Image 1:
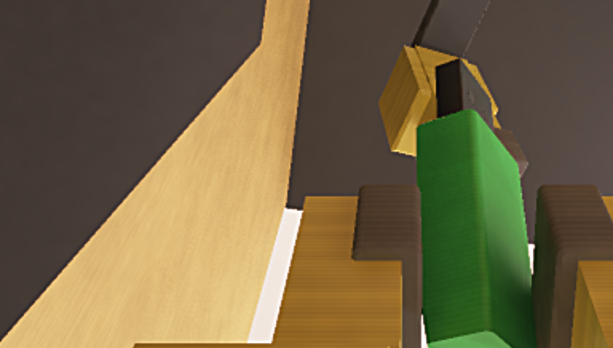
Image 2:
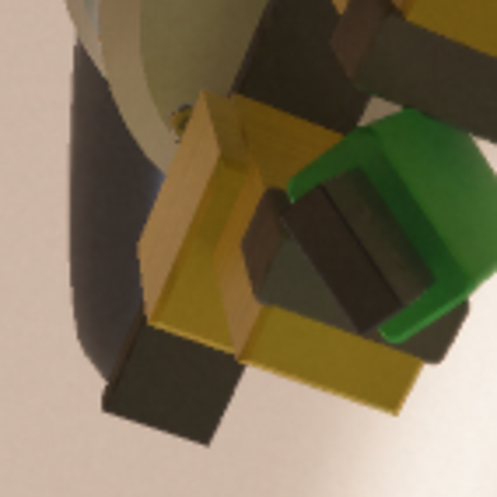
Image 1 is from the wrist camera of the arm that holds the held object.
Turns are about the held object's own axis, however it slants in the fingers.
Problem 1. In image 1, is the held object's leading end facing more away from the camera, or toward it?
away
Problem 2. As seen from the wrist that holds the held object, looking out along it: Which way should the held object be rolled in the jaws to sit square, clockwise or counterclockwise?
clockwise
